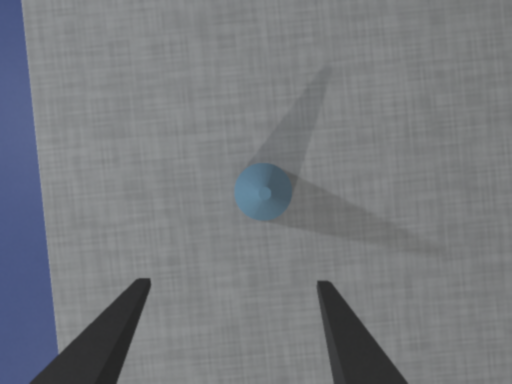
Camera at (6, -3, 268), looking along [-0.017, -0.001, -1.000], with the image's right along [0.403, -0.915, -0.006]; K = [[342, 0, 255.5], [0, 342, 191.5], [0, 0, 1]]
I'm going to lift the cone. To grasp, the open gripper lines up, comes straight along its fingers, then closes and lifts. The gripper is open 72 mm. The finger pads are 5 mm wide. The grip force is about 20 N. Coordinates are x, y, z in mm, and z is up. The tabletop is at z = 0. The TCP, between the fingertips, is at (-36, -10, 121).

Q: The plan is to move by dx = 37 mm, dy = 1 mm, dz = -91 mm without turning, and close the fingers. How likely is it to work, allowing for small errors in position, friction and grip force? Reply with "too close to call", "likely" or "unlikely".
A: likely

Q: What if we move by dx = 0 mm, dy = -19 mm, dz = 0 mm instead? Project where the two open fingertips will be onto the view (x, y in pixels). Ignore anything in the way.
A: (191, 299) and (357, 301)

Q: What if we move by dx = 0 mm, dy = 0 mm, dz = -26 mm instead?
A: (166, 267) and (308, 269)
